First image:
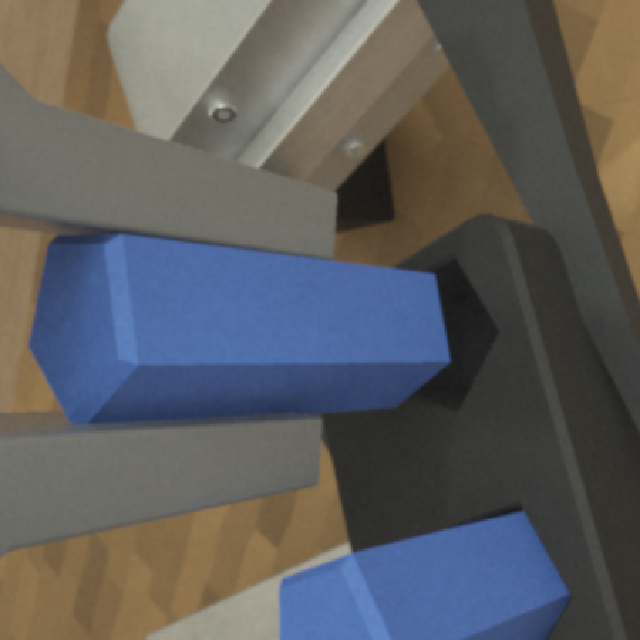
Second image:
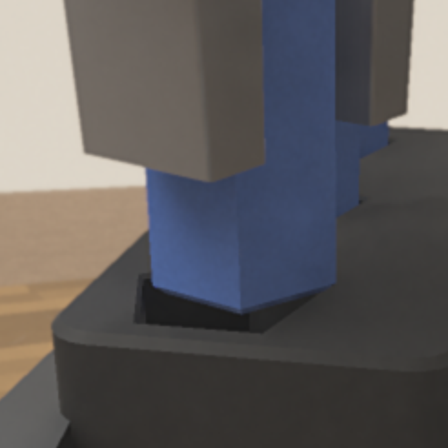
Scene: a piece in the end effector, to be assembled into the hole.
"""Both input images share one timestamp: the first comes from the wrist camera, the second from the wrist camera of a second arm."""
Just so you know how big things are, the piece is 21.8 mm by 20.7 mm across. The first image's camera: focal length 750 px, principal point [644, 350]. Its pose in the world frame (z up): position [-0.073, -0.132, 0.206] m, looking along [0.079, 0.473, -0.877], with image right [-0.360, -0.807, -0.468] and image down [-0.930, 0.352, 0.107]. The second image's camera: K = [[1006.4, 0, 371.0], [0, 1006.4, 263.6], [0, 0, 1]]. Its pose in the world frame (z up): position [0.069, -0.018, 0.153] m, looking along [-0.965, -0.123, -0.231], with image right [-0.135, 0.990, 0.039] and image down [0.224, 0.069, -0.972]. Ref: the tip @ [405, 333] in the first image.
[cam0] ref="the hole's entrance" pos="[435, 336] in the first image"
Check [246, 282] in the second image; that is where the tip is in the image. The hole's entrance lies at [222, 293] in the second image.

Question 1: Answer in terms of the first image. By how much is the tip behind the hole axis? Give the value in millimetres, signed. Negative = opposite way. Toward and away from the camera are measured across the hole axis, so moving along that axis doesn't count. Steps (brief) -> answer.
The first image: tip at [405, 333], hole at [435, 336]
The second image: tip at [246, 282], hole at [222, 293]
Let g be the gap along the axis, d the offset away from the first image's camera, and s the offset downward in the first image
s ≈ -0.2 mm
In the first image it looks 4.5 mm out along the axis: 0.73 g + 0.69 d = 4.5
In the second image it looks 1.2 mm out along the axis: 0.92 g - 0.25 d + 0.3 s = 1.2
Solving: g = 2.4 mm, d = 3.9 mm
=> 3.9
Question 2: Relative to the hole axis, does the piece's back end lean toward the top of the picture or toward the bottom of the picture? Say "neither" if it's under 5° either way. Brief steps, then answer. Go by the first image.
Tip at [405, 333]
30 mm back along its center line: [212, 327]
If it were straight, that would be at [209, 323]
The difference has a component of 4.0 px toward the bottom of the picture
At about 8.28 px/mm, that's 4.0 / 8.28 = 0.5 mm
Its back end leans asin(0.5 / 30) = 1° that way, so its tip points toward the top of the picture
=> neither
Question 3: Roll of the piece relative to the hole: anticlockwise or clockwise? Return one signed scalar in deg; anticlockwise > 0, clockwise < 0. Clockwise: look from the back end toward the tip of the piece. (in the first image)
-25
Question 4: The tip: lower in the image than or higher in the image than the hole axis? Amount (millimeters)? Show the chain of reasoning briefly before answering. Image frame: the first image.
Tip at [405, 333], hole at [435, 336]
Gap along the axis ≈ 2.4 mm
Pushed straight in, it lands at [417, 334]
Its miss has a component of 1.0 px toward the top of the picture
Scale that way ≈ 6.38 px/mm
Offset = 1.0 / 6.38 = 0.2 mm
=> 0.2 mm higher
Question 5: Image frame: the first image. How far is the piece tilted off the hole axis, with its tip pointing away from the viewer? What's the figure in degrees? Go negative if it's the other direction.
1
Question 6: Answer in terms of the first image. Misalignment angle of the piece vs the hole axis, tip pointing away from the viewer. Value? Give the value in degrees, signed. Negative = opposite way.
1
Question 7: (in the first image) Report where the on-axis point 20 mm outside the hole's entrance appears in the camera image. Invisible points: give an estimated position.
[321, 330]
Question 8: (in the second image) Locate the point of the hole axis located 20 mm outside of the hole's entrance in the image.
[217, 138]
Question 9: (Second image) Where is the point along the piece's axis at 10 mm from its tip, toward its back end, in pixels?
[244, 205]
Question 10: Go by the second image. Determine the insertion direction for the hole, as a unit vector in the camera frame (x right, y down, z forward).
[-0.02, 0.93, 0.36]
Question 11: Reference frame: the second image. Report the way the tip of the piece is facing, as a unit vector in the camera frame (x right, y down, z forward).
[-0.01, 0.94, 0.34]
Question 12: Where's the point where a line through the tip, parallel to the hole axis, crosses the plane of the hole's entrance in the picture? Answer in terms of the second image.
[247, 300]
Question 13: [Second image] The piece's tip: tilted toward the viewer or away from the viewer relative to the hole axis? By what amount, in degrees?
2° toward
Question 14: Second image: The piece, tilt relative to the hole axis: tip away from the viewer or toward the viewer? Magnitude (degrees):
2° toward
